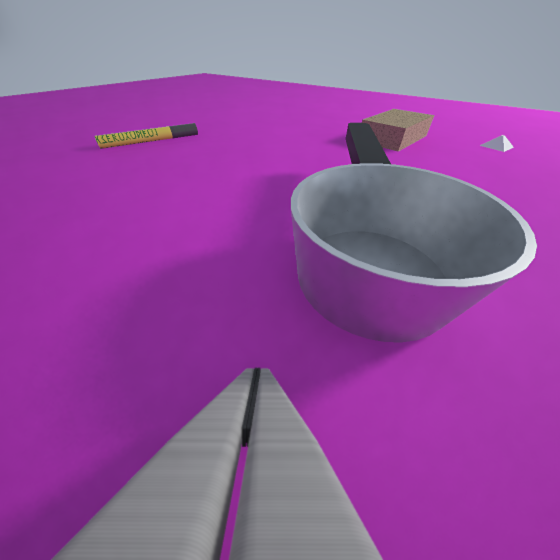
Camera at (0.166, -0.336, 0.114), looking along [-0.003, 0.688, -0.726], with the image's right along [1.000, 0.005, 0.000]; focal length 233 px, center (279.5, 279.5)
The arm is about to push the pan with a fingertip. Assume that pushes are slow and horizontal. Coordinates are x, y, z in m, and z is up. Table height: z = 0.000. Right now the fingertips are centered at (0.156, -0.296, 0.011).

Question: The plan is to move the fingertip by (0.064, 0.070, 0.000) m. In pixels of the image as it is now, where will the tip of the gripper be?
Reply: (363, 266)

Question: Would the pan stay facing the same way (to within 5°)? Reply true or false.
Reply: true
